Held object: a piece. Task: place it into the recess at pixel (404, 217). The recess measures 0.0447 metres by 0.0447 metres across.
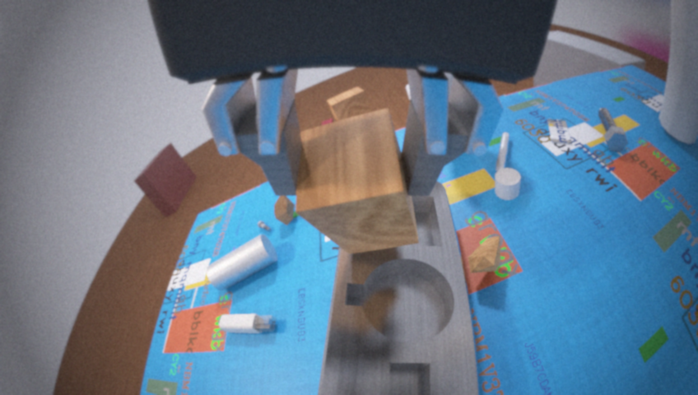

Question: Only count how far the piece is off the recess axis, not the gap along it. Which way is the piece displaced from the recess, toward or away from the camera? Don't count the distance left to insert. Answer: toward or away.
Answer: toward
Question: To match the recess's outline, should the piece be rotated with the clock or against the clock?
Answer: with
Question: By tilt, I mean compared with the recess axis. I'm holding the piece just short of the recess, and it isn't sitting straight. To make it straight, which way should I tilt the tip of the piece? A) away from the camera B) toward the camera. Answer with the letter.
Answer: B
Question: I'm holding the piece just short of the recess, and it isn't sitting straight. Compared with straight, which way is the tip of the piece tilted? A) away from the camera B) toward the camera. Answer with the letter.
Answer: A
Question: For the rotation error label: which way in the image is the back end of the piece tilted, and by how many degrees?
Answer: Left, 14°
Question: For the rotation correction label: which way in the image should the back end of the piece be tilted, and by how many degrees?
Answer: Right, 14°
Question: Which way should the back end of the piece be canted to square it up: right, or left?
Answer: It should be canted right.
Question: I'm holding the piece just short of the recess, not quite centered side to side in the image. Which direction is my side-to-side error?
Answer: Leftward.
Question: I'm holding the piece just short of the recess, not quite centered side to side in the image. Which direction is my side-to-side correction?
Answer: Rightward.
